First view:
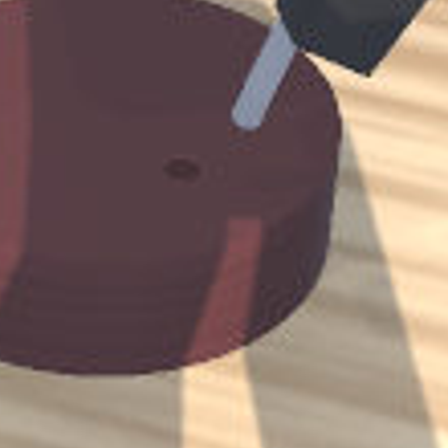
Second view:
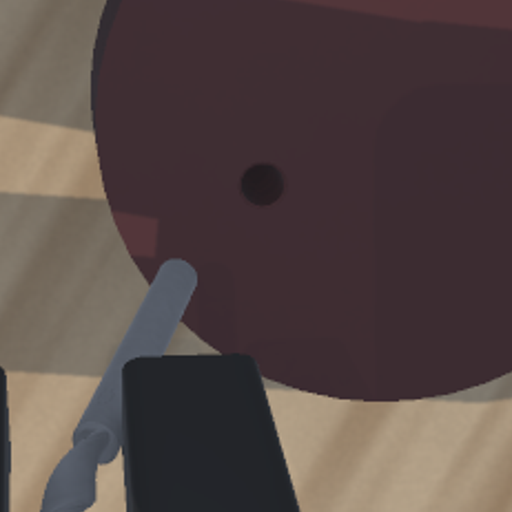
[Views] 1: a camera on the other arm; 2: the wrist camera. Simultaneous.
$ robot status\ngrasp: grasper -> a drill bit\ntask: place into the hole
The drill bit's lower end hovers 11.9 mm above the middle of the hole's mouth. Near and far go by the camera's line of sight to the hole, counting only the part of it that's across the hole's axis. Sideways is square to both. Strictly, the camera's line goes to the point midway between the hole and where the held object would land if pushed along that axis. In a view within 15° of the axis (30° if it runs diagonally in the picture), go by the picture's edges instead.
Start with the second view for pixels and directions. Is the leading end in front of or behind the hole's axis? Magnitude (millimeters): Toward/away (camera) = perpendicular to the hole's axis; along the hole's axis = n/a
behind, 0.4 mm

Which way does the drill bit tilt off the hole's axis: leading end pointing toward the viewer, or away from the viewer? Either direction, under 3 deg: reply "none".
none

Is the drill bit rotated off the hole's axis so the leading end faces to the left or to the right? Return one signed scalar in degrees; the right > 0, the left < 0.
21

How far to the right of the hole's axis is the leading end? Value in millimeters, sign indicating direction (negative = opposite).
-9.6

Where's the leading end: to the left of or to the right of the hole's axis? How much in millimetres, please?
left, 9.6 mm
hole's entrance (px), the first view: (183, 167)
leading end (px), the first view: (245, 118)
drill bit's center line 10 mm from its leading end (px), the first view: (274, 58)
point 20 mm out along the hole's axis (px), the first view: (197, 9)
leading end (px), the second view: (179, 275)
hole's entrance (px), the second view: (263, 185)
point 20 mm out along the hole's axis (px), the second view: (305, 255)
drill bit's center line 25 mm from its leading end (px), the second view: (89, 456)
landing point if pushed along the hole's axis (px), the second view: (166, 231)
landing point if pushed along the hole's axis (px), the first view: (236, 213)
